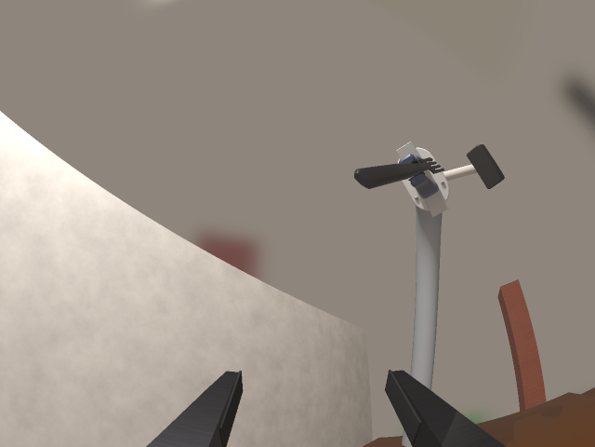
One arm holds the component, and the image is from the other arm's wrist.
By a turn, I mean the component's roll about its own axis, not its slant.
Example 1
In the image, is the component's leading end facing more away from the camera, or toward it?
toward
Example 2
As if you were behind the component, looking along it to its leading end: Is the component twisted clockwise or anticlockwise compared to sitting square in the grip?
clockwise
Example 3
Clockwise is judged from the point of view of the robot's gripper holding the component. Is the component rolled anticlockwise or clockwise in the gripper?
clockwise
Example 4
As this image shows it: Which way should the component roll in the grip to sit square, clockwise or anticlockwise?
clockwise
